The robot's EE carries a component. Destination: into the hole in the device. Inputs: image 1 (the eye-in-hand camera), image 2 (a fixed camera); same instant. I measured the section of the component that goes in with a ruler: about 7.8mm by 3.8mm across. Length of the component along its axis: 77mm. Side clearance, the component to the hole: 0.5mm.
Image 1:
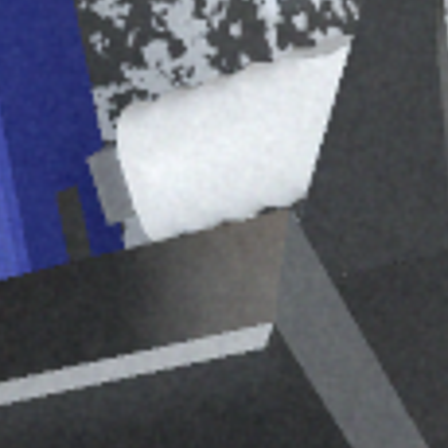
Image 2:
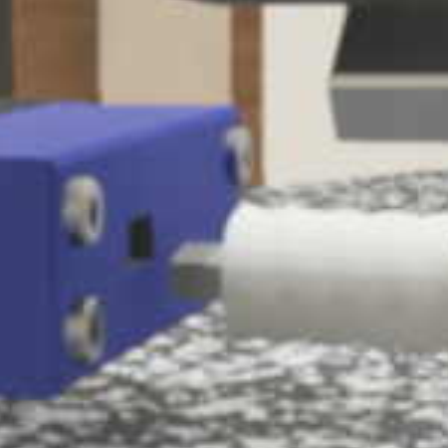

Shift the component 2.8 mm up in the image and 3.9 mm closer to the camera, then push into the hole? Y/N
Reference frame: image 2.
No. Swing the component's back end 3 degrees closer to the camera, pivoting on its tip. Roll it 7 degrees clockwise, as seen from its back end. Then make that move, and push it straight in.
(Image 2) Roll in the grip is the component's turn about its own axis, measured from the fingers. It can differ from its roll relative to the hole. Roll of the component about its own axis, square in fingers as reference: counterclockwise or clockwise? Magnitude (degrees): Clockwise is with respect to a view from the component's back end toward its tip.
clockwise, 30 degrees
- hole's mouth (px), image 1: (74, 229)
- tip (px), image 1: (104, 186)
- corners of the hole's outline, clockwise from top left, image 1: (55, 193), (77, 184), (93, 264), (71, 276)
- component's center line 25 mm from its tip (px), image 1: (301, 123)
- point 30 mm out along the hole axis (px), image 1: (319, 167)
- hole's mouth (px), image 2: (141, 241)
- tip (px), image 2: (177, 270)
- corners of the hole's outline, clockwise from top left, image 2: (128, 221), (152, 211), (153, 259), (128, 271)
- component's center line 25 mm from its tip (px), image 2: (426, 282)
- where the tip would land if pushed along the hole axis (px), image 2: (150, 269)
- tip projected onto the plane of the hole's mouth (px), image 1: (82, 191)
